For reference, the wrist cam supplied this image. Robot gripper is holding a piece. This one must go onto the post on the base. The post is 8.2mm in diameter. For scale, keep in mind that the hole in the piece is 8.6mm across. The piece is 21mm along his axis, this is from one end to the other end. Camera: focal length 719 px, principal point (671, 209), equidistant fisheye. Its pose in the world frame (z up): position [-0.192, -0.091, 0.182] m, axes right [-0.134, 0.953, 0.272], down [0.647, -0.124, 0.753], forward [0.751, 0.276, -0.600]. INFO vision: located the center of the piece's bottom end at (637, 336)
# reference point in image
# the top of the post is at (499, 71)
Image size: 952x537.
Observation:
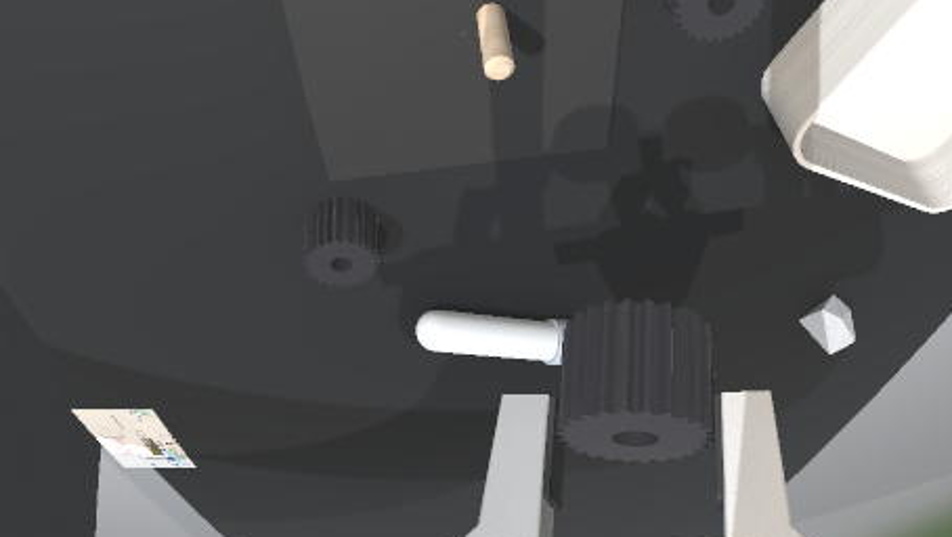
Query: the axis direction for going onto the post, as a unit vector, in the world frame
[0.00, 0.00, -1.00]

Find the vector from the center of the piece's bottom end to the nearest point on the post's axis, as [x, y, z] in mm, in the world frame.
[2.8, -16.0, 0.0]

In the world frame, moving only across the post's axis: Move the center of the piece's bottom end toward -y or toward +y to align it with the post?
-y

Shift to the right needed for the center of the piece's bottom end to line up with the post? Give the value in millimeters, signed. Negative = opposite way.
-16.2

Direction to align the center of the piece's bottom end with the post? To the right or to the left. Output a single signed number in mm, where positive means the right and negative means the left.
-16.2
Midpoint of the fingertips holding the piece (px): (636, 406)
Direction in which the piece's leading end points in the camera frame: [0.00, -0.79, 0.61]
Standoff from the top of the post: 85.2 mm
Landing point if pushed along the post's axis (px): (559, 57)
